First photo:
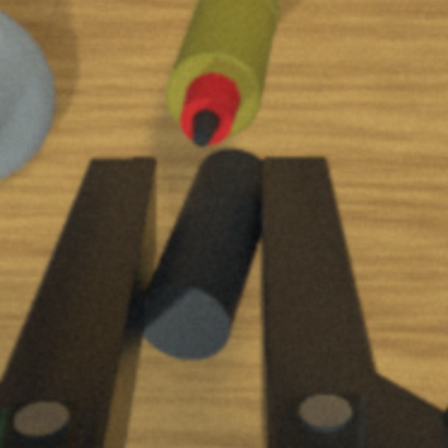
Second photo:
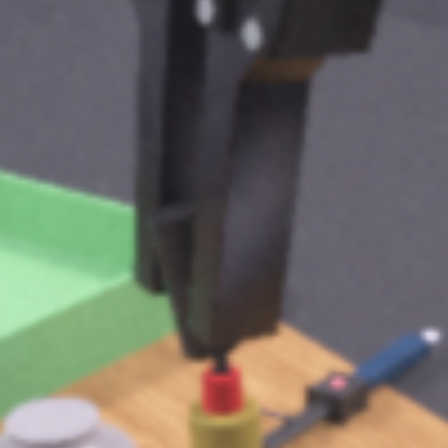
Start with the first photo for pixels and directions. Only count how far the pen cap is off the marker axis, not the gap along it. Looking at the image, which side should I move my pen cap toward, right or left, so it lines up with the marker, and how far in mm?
Left, 6.4 mm
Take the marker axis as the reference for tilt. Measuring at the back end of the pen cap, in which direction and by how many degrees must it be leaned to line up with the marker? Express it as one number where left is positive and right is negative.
-5°
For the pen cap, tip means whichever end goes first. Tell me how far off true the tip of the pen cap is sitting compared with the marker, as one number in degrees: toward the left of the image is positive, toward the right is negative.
-5°
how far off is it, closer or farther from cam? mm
farther, 3.6 mm
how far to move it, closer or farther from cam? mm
closer, 3.6 mm
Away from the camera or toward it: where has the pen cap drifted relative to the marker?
Away from it
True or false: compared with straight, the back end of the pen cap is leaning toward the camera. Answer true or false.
false
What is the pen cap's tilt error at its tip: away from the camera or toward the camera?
The tip is off by 8° toward the camera.
